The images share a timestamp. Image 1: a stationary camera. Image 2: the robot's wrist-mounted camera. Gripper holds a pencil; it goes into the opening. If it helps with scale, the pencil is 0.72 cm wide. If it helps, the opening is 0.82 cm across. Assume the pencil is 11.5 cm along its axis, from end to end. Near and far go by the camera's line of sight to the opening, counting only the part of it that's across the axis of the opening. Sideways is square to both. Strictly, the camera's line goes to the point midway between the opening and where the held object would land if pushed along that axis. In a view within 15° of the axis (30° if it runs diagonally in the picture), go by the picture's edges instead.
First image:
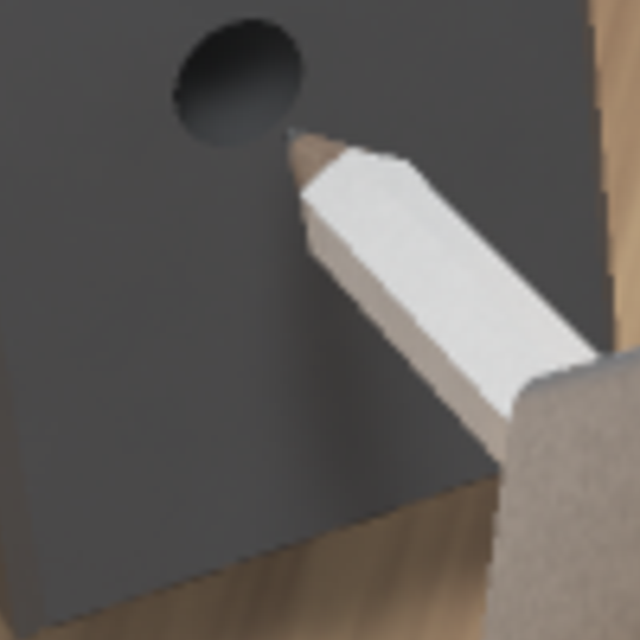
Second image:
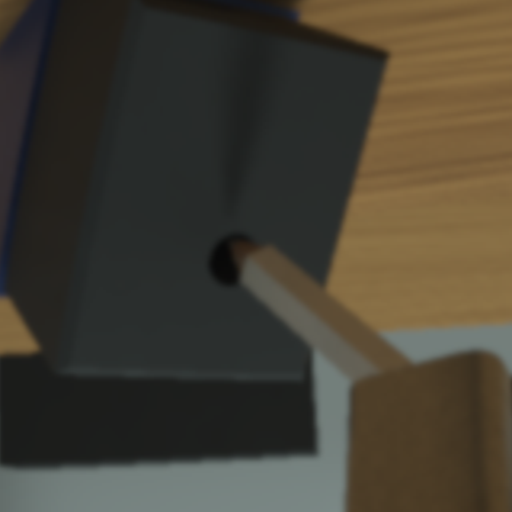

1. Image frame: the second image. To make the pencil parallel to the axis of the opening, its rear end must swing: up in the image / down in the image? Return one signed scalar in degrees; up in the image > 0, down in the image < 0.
1
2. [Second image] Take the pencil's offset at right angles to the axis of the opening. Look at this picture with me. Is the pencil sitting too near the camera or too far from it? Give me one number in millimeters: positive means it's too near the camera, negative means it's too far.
+3.4 mm
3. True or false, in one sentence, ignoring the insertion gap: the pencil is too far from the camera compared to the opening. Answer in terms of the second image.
False, it is not too far from the camera.
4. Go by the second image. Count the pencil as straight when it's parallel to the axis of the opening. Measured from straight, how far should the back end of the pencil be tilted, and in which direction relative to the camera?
4°, toward the camera
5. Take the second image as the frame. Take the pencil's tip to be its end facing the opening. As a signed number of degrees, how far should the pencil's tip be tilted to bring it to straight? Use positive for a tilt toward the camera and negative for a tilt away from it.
-4°
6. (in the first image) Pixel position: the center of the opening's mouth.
[238, 83]
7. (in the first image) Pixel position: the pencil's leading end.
[291, 134]
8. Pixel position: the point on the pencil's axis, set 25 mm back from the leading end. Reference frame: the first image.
[470, 325]
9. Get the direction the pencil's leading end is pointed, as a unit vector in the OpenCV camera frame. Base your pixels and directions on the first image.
[-0.25, -0.33, 0.91]
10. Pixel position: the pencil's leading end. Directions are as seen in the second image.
[231, 241]
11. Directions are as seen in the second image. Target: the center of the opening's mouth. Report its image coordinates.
[234, 260]
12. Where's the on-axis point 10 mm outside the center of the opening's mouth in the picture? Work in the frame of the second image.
[263, 284]
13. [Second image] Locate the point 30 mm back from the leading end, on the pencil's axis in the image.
[341, 337]
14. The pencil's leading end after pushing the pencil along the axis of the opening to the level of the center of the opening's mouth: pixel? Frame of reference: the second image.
[226, 237]
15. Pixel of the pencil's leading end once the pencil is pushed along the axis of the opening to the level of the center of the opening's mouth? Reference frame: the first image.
[278, 121]
